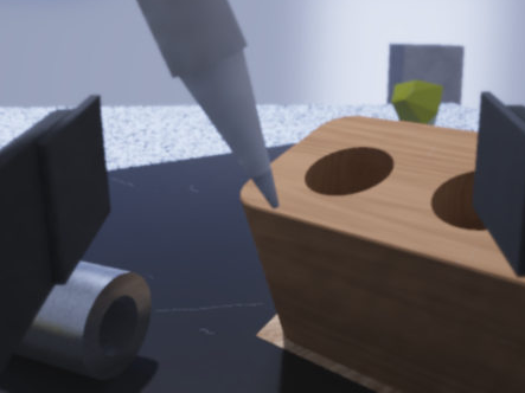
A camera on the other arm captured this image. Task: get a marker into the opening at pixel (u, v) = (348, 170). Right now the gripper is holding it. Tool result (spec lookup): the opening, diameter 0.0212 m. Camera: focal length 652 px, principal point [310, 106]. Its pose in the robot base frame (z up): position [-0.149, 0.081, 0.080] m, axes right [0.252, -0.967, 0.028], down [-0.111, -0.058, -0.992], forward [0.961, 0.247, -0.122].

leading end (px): [276, 207]
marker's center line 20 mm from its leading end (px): [232, 111]
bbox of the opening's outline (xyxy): [304, 147, 393, 195]
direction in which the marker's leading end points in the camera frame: [0.38, 0.90, 0.20]
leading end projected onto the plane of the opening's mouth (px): [290, 255]
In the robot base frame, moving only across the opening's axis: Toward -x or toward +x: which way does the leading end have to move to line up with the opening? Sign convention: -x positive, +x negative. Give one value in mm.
-28.4
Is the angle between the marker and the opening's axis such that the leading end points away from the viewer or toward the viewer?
toward
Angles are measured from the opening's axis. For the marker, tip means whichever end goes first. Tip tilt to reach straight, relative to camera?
12° away from the camera.
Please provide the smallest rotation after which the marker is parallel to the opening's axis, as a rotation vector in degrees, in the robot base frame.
[11, -8, 5]
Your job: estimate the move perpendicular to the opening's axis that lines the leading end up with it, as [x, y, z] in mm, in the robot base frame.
[28.4, -5.5, 11.5]
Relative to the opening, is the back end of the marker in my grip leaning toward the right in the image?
No
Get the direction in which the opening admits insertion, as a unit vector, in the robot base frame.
[0.34, -0.17, -0.92]
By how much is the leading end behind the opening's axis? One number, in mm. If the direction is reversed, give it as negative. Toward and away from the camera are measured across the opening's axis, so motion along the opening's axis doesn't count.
-26.4
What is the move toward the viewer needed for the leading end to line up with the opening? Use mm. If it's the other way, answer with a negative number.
-26.4
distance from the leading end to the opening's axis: 31.1 mm
